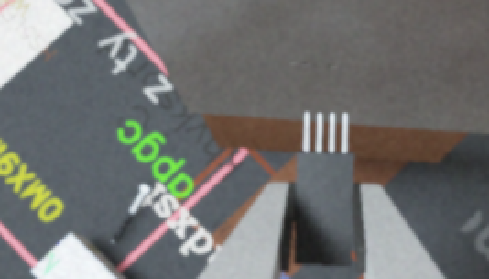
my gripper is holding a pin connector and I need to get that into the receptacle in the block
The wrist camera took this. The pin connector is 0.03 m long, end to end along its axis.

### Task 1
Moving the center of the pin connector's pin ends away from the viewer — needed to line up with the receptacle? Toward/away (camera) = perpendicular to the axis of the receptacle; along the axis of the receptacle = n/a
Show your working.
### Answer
Tip at [326, 114], receptacle at [311, 64]
Gap along the axis ≈ 8.4 mm
Pushed straight in, it lands at [329, 72]
Its miss has a component of 7.1 px away from the viewer
Scale that way ≈ 1.57 px/mm
Offset = 7.1 / 1.57 = 4.5 mm
Final answer: no

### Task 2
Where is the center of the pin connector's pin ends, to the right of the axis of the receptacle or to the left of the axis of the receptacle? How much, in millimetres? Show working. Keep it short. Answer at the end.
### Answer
Tip at [326, 114], receptacle at [311, 64]
Gap along the axis ≈ 8.4 mm
Pushed straight in, it lands at [329, 72]
Its miss has a component of 17.8 px to the right
Scale that way ≈ 5.08 px/mm
Offset = 17.8 / 5.08 = 3.5 mm
Final answer: right, 3.5 mm

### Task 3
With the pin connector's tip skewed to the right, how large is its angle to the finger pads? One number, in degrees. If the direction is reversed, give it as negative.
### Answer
1

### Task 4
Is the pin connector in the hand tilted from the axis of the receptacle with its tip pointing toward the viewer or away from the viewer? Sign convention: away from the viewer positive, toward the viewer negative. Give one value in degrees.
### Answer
-3

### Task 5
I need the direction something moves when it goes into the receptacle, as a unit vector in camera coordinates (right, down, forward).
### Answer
[0.06, -0.99, 0.11]

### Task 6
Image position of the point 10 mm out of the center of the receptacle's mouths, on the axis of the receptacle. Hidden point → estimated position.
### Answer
[308, 115]

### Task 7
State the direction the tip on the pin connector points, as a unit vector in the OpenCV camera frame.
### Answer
[0.03, -1.00, 0.06]

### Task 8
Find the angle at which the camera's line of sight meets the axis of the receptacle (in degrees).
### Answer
72°

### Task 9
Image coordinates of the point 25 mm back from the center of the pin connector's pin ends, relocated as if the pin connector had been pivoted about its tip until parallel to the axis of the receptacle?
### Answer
[318, 239]
